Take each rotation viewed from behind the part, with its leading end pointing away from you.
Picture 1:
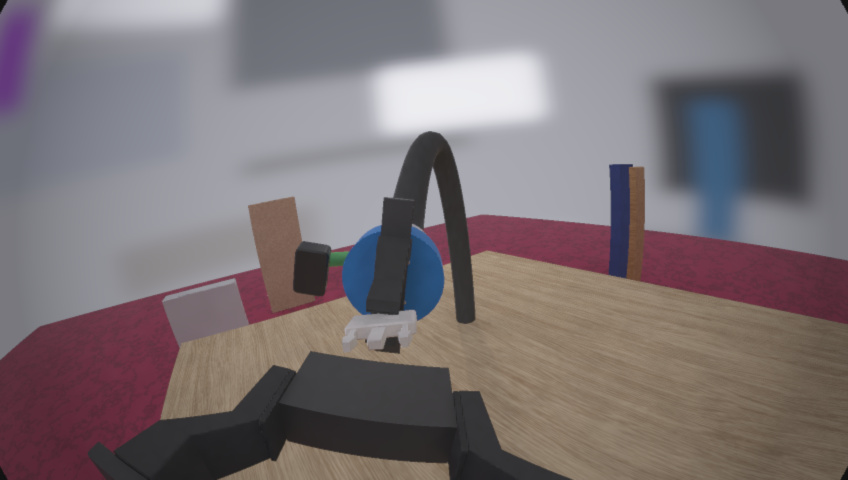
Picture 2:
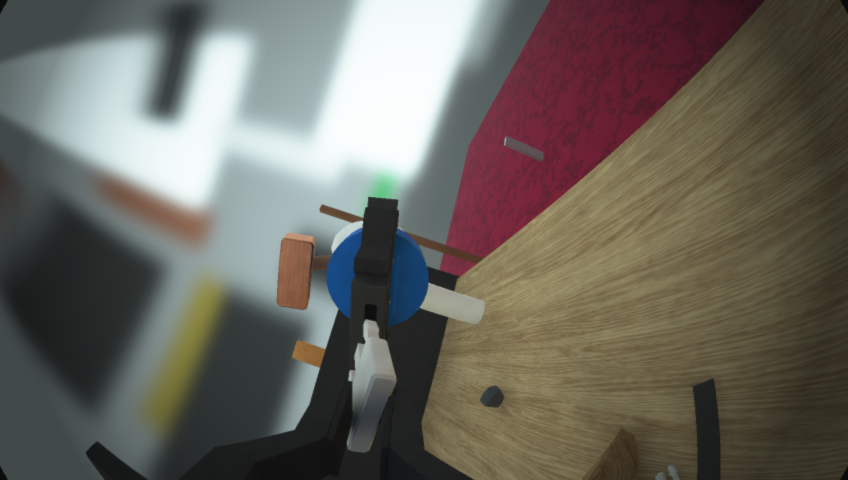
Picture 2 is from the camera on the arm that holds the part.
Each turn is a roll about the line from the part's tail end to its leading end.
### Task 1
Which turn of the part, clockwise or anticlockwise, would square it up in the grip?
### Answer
Anticlockwise
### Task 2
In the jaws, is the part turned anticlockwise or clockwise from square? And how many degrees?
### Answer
Clockwise, 13.1°
